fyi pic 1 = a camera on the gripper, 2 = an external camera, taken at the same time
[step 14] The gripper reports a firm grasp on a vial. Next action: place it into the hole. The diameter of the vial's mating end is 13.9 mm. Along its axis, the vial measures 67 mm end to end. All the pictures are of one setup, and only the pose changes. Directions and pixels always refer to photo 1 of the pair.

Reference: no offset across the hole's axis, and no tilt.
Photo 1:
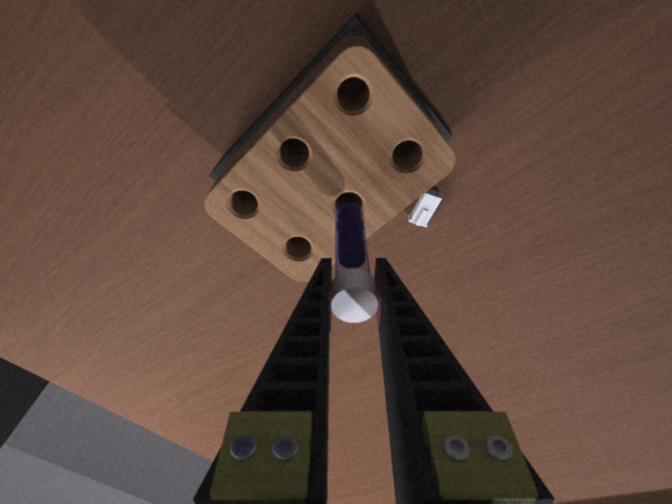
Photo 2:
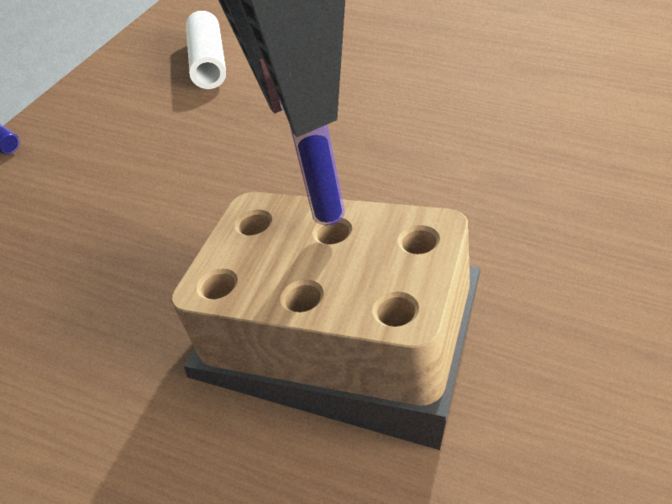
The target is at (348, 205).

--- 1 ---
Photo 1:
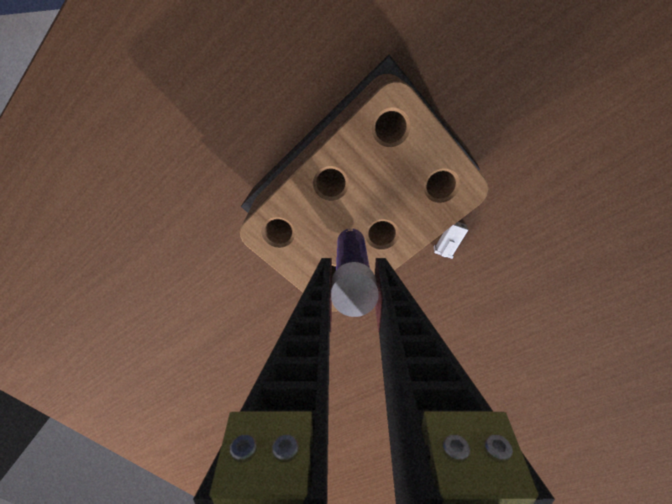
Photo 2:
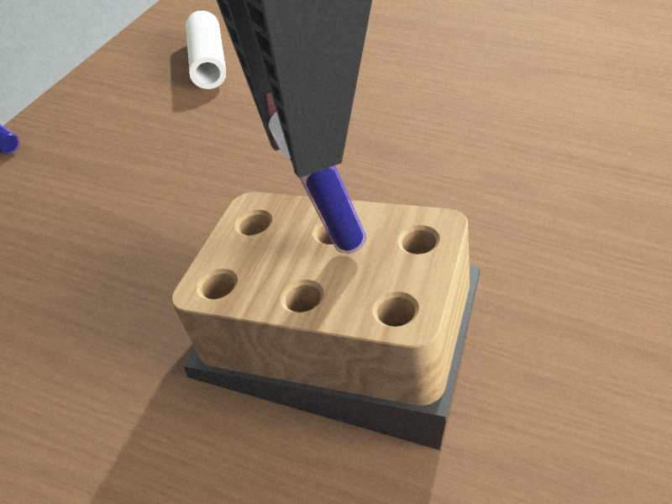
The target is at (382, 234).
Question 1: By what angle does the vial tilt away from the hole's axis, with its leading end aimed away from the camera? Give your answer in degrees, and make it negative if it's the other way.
+11

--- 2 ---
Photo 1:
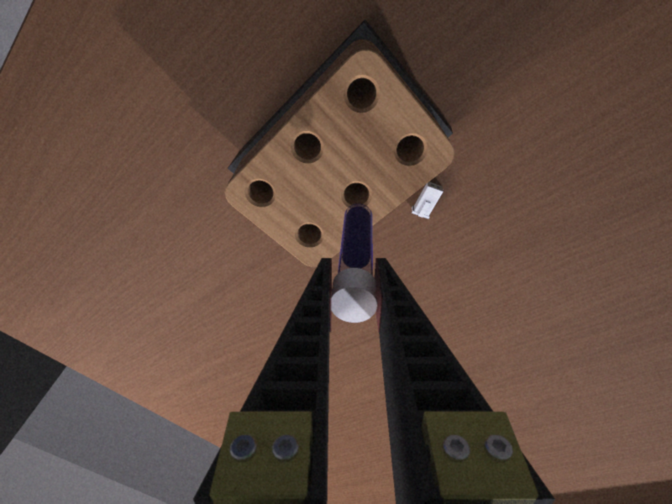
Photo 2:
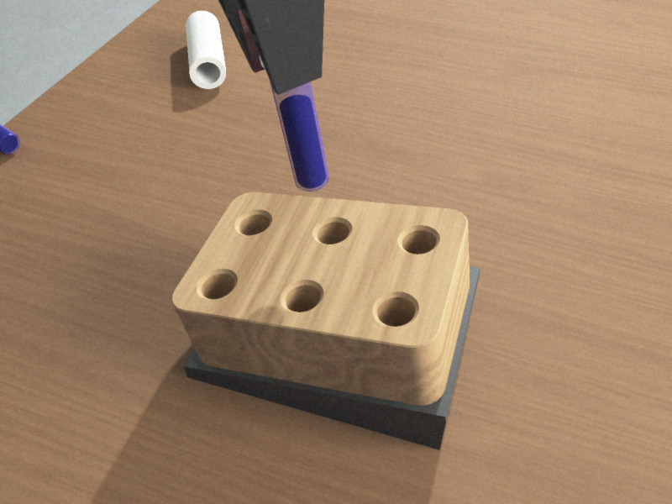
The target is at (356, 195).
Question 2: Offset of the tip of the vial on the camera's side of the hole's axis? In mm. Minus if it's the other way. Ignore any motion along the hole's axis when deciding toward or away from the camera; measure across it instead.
+3.6
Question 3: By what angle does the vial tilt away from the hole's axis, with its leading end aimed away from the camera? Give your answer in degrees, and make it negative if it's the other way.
+1

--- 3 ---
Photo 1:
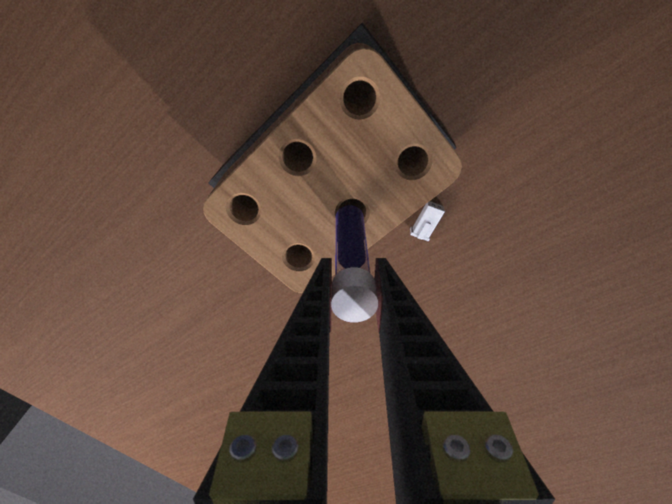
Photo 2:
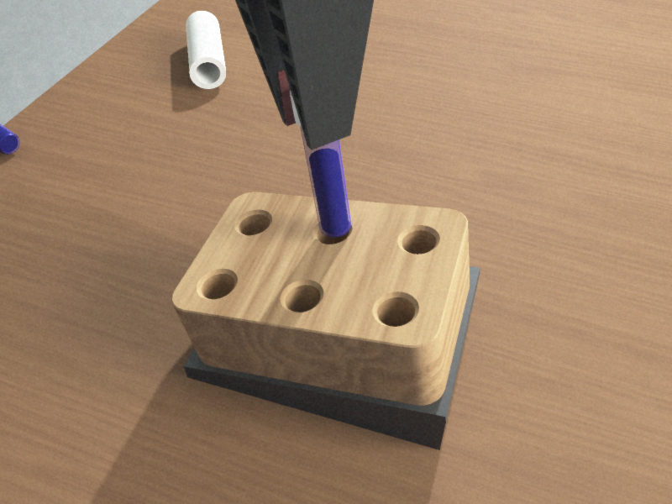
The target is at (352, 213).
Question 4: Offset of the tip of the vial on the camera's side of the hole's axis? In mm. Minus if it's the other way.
-1.1
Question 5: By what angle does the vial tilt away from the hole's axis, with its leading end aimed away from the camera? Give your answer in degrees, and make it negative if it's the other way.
-2

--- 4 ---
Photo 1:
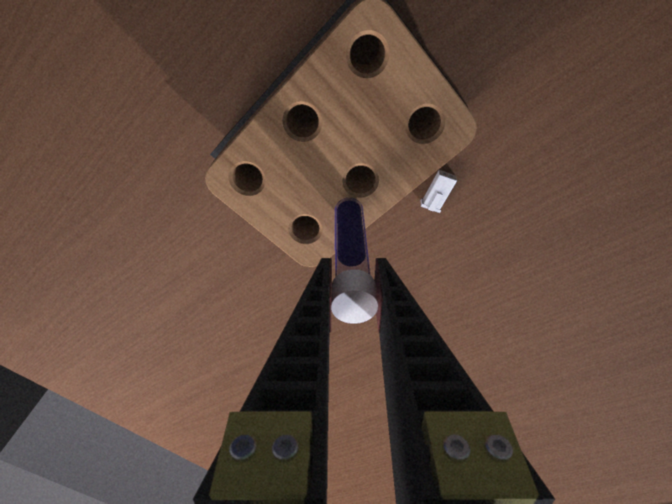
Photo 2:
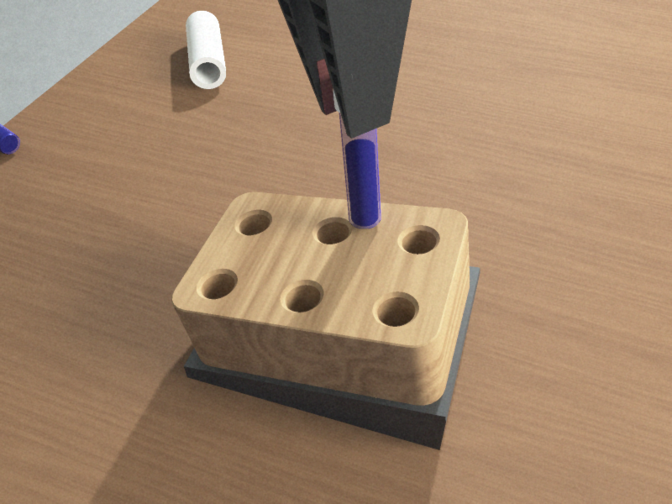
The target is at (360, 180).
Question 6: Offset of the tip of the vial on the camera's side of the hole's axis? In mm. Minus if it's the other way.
-13.0
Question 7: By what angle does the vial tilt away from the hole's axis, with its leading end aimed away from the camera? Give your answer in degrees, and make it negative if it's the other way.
-5
